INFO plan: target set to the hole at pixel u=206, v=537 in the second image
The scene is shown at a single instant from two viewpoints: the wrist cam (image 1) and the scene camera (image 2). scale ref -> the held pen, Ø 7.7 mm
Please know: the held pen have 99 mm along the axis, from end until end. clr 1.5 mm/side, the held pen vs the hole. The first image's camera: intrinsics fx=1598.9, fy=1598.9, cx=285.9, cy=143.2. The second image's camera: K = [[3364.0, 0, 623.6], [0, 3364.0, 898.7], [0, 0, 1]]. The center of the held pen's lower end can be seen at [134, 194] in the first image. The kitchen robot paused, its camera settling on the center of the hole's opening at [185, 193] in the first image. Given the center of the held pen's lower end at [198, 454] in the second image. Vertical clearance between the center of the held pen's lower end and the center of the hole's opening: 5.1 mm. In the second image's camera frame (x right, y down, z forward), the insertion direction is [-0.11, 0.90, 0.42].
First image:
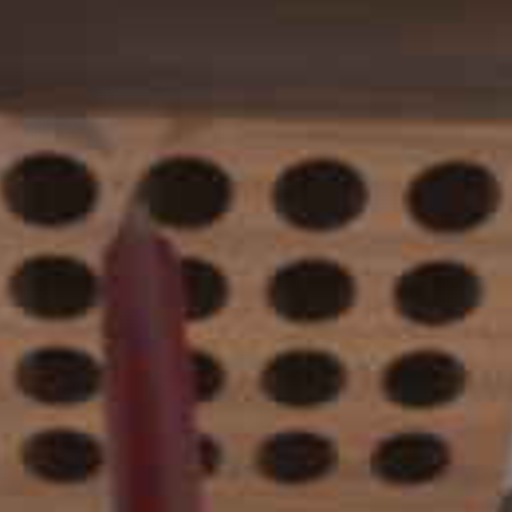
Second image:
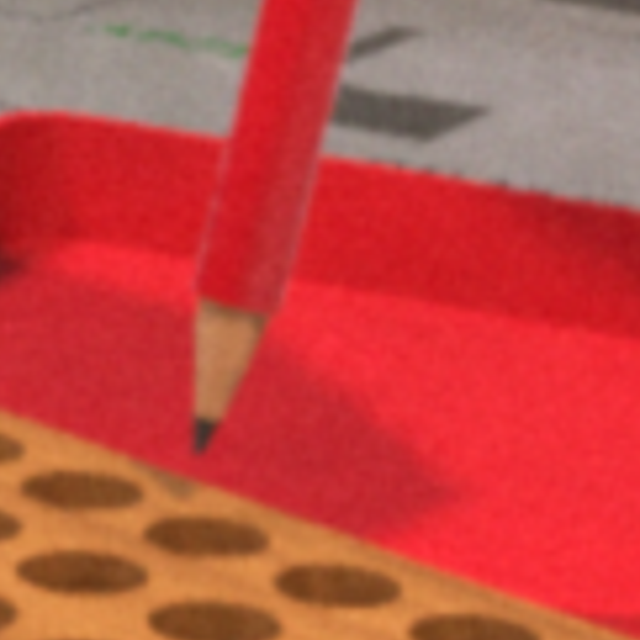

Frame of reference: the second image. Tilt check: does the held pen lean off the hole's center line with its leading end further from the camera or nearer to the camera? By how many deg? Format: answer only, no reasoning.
5.5° nearer

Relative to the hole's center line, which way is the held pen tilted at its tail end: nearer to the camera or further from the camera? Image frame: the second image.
further

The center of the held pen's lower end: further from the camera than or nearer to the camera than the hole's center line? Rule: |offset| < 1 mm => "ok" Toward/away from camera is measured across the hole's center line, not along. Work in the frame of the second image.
further

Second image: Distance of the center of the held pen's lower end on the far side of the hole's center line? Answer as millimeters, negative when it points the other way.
6.6
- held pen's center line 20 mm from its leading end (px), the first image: [142, 301]
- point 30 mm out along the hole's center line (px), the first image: [181, 402]
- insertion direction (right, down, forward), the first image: [-0.04, -0.63, 0.77]
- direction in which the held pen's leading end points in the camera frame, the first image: [-0.12, -0.47, 0.87]
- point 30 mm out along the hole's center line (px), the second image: [227, 185]
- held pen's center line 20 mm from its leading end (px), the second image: [254, 226]
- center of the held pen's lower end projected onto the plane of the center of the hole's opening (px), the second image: [194, 511]
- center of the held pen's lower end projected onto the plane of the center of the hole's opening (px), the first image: [136, 162]
